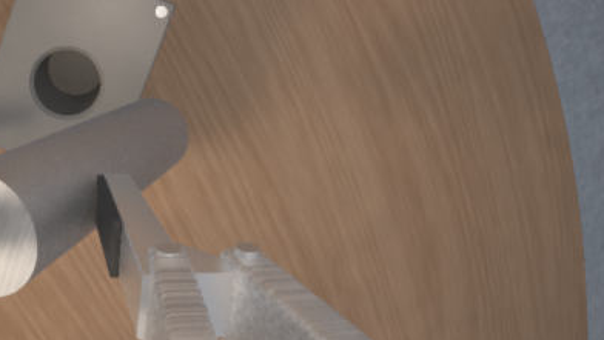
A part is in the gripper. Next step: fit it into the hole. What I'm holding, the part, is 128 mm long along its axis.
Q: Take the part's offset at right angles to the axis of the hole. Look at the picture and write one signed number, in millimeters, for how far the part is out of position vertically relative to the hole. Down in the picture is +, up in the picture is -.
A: +15.9 mm
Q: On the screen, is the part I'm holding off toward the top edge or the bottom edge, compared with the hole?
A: bottom
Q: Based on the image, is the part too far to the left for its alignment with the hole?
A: No
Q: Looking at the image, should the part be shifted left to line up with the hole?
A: Yes
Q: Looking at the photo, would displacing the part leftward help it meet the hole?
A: Yes
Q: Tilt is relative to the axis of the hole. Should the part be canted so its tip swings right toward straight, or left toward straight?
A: Left
